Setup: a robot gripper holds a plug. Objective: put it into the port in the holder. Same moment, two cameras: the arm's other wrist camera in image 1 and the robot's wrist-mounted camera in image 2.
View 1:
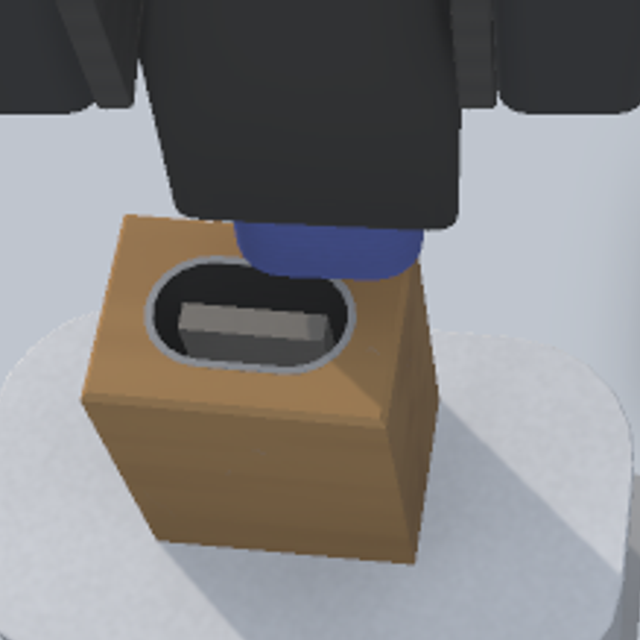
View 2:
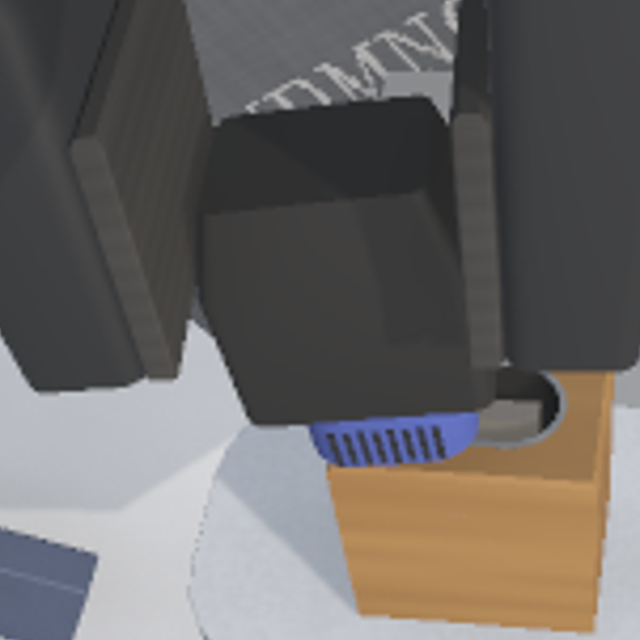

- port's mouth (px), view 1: (250, 314)
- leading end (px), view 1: (330, 237)
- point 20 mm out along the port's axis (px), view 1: (173, 78)
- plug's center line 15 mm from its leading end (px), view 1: (311, 54)
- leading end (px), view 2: (396, 430)
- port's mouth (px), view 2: (473, 401)
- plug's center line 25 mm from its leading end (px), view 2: (318, 159)
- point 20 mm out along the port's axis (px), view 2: (456, 192)
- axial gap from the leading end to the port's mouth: 2.0 mm
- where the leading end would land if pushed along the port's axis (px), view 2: (398, 448)
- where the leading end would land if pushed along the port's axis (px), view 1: (335, 258)
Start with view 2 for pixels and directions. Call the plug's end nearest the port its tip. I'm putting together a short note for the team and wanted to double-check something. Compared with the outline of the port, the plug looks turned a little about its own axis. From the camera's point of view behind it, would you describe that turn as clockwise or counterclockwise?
Counterclockwise
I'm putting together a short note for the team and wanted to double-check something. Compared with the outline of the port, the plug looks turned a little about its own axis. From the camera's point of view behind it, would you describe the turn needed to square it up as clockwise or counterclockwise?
Clockwise
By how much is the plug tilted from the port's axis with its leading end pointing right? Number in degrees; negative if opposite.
4.4
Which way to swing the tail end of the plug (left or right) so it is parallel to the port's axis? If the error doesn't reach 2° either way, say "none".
right
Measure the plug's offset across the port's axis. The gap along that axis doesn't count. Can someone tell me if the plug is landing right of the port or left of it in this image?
It's landing left of it.
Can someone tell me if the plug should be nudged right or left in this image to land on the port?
It should be nudged right.
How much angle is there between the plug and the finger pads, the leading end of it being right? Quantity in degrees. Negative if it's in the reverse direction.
4.4
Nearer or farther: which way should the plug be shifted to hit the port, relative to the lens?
Farther
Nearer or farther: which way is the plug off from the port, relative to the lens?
Nearer
